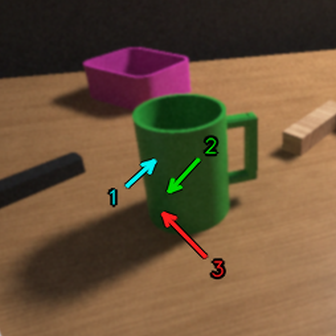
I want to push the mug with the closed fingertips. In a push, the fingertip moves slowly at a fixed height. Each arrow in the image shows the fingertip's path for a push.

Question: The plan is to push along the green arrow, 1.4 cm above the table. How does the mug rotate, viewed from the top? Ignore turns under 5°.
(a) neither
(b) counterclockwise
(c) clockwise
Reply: b
